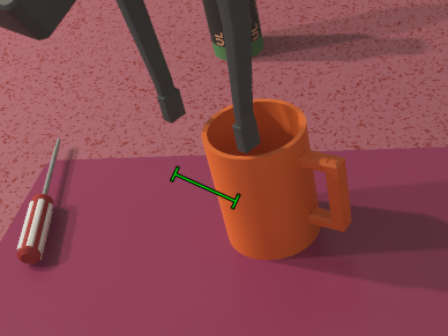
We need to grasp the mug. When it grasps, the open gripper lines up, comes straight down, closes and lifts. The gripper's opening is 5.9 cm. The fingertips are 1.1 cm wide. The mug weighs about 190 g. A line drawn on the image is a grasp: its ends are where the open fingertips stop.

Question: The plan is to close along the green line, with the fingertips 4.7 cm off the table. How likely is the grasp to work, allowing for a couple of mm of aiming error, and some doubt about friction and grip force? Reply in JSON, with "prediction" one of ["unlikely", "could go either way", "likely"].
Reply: {"prediction": "unlikely"}
